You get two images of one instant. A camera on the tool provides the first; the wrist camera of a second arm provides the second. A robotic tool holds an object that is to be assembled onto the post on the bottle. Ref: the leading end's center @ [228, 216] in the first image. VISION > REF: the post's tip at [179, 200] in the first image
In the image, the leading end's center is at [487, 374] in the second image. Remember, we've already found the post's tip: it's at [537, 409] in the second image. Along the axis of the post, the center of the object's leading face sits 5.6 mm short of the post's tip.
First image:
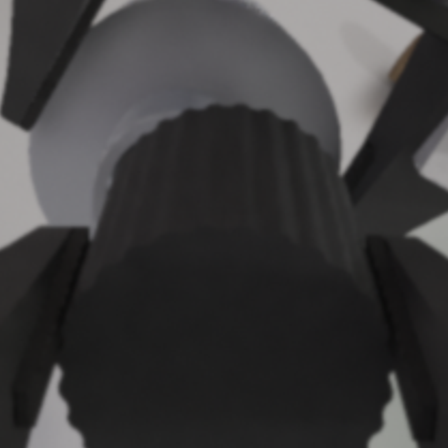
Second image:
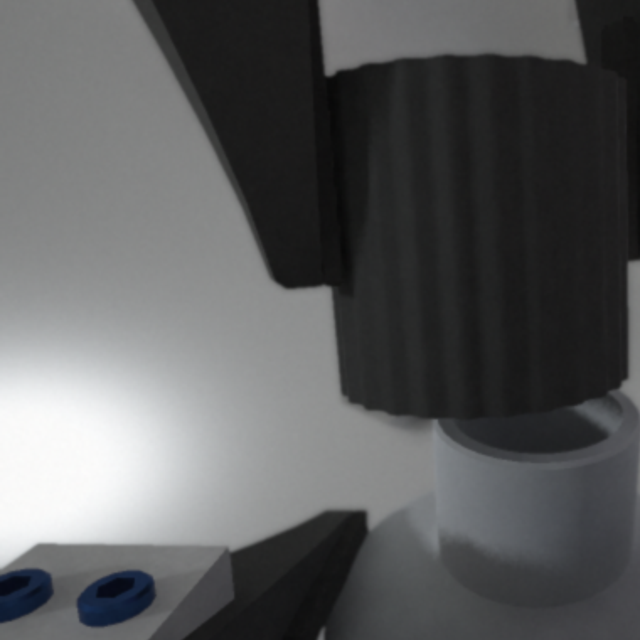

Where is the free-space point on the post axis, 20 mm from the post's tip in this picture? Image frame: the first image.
[173, 260]
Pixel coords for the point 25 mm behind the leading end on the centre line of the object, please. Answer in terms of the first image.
[225, 348]
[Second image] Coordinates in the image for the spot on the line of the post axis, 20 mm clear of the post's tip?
[540, 237]
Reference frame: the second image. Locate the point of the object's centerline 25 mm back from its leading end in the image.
[475, 134]
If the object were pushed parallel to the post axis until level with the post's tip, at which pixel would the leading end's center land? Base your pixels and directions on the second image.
[488, 420]
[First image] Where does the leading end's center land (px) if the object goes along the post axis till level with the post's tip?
[227, 201]
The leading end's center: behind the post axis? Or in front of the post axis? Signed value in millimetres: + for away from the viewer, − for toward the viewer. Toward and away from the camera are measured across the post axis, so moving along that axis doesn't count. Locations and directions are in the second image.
-2.7
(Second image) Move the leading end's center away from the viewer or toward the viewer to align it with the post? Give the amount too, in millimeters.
Away, 2.7 mm
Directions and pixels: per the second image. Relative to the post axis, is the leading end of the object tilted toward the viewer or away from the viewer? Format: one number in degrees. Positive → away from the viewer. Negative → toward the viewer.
-9.4
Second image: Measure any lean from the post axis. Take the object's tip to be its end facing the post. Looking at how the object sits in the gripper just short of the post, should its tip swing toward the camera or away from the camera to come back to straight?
Its tip should swing 9.4° away from the camera.
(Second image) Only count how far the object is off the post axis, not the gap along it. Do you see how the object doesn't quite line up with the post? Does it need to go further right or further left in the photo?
It needs to go further right.
